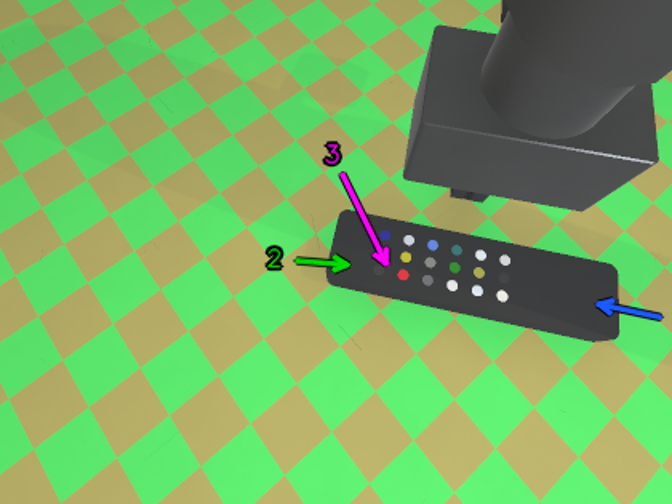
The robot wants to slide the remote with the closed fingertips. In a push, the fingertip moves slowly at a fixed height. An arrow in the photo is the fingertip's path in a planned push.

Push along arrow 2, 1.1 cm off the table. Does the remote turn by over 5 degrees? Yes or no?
No
